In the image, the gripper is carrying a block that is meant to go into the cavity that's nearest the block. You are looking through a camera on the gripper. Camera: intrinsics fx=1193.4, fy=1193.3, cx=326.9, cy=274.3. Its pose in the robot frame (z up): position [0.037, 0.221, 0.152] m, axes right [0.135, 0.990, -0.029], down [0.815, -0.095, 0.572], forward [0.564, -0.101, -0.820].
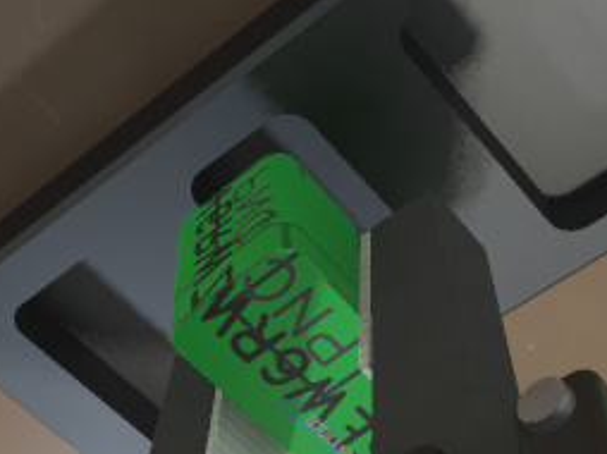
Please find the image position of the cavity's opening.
(329,244)
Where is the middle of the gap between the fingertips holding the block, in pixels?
(324,307)
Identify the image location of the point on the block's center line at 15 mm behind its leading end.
(326,347)
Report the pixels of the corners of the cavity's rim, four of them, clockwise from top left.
(178,187), (291,102), (472,298), (362,366)
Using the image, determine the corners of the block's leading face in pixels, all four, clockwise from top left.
(169,228), (279,142), (458,335), (353,407)
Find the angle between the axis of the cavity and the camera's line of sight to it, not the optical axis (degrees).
33
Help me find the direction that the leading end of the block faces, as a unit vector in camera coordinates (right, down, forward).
[-0.07, -0.50, 0.86]
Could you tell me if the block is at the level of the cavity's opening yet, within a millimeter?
no
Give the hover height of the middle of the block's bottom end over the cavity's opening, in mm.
11
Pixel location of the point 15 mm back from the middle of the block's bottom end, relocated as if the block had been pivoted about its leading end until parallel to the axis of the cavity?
(314,355)
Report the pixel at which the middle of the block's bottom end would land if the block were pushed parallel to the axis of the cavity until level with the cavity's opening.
(321,240)
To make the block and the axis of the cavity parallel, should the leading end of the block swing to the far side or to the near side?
near side
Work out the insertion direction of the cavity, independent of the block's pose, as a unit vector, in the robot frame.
[0.00, 0.00, -1.00]
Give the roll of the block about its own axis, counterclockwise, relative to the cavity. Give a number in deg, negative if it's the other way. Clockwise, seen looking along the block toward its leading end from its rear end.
-1
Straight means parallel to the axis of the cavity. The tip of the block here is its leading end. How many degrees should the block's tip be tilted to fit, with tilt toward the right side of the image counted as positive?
5°
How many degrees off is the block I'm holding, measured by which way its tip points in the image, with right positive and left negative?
-5°
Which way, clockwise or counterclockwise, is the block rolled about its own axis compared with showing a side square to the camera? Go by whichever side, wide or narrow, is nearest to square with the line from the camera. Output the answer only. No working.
counterclockwise
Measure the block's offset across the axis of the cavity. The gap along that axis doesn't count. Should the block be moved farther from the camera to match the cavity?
Yes
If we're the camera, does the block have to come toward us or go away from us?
away from us
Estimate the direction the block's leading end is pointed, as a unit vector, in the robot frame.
[0.07, -0.11, -0.99]
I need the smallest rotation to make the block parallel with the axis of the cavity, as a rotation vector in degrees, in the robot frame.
[6, 4, 0]
